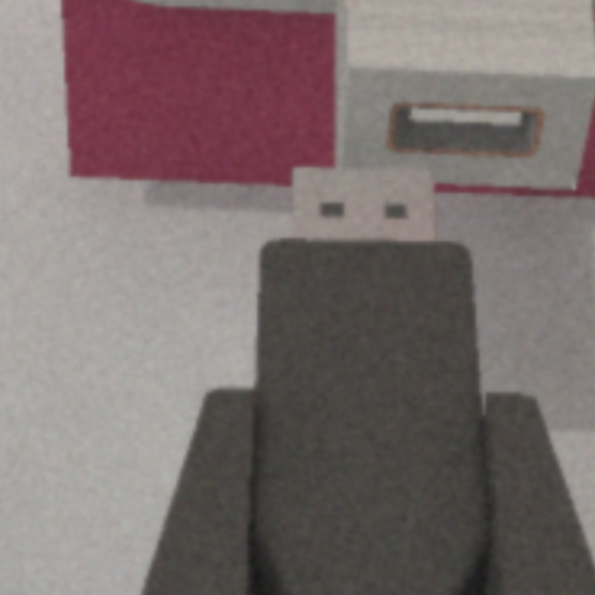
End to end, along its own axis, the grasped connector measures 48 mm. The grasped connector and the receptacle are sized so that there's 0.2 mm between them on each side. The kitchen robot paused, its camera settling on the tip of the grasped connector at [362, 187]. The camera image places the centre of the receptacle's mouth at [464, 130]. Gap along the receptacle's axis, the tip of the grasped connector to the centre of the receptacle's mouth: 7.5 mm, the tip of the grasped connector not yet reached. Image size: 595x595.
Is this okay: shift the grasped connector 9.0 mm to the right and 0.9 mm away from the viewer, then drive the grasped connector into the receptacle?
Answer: Not yet. Tilt the grasped connector's rear end 5° away from the viewer, pivoting on its leading end. Then make that move, and push it straight in.
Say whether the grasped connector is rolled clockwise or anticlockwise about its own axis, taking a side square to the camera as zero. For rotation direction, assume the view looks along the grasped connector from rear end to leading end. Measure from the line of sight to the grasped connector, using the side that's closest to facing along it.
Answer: clockwise
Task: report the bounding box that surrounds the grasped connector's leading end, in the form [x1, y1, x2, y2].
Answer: [291, 165, 433, 208]
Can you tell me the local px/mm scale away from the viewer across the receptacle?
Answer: 8.3
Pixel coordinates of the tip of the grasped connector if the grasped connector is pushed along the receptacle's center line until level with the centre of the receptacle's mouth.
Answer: [361, 126]
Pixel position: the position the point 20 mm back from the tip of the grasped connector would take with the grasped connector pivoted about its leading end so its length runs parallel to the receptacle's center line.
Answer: [364, 365]
